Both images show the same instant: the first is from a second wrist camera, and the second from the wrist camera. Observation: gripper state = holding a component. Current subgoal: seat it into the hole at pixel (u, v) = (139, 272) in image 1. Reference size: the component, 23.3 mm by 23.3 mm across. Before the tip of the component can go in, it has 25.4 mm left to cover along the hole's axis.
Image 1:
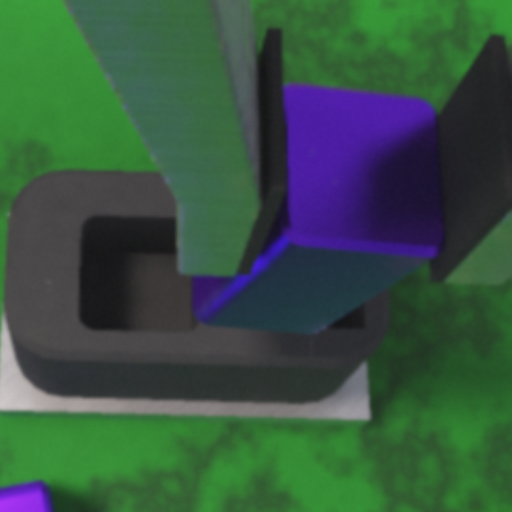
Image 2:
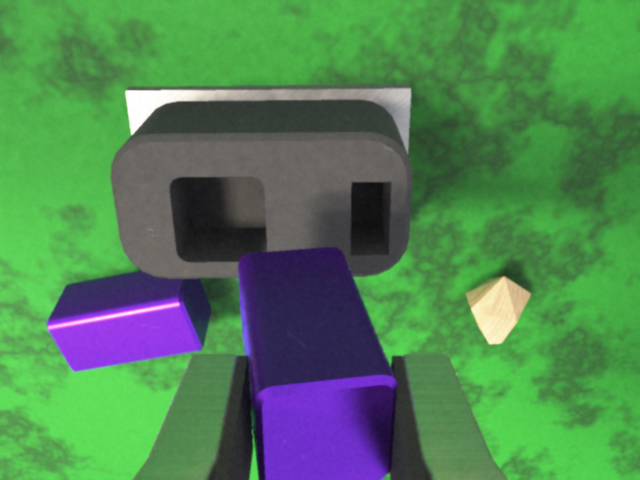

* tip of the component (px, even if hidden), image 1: (257, 265)
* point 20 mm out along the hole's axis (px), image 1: (144, 236)
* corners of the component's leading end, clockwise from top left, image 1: (198, 201), (314, 213), (317, 330), (197, 320)
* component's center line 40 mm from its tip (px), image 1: (346, 182)
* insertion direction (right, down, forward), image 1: [0.00, 0.36, 0.93]
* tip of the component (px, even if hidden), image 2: (291, 293)
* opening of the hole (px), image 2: (219, 220)
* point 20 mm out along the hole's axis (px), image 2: (207, 256)
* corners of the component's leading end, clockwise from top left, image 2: (242, 255), (338, 248), (337, 327), (247, 336)
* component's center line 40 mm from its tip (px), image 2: (321, 415)
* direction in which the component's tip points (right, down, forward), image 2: [-0.17, -0.45, 0.88]
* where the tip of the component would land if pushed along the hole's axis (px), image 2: (295, 243)
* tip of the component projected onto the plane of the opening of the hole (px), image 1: (239, 308)
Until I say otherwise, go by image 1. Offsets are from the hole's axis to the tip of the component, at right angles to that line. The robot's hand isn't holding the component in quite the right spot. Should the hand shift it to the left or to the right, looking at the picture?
It should shift it to the left.
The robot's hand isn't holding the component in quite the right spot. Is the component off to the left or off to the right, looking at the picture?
It's off to the right.
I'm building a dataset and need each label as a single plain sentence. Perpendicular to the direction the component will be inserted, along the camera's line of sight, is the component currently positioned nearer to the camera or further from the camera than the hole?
It is positioned nearer to the camera.
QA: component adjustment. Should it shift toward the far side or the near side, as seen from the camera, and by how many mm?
Far side, 1.6 mm
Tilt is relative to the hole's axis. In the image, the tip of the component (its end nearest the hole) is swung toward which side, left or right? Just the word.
left
